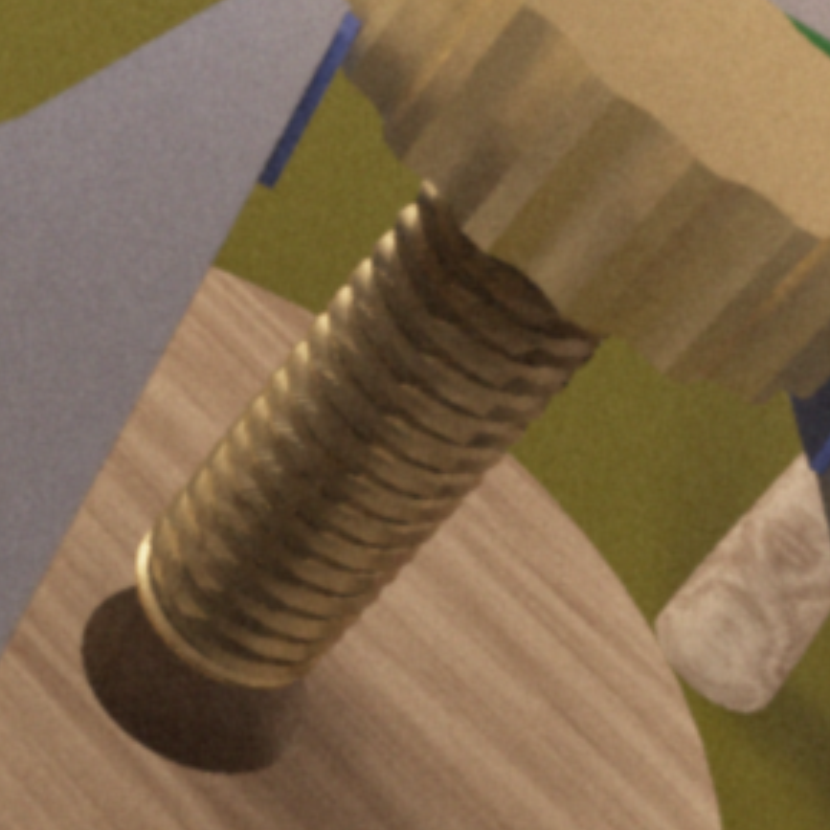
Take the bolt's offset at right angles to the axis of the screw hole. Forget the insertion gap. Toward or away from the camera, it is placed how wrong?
Too far away from the camera

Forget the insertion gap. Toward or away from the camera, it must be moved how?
Toward the camera

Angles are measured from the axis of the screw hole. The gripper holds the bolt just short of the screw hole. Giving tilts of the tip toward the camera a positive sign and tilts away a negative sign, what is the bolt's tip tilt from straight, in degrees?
-2°

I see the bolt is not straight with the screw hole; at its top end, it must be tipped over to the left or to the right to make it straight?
It must be tipped to the left.

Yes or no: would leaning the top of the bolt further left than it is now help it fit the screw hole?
yes

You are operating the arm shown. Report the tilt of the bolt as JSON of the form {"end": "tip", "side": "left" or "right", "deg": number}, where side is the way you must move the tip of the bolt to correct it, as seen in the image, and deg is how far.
{"end": "tip", "side": "right", "deg": 7}
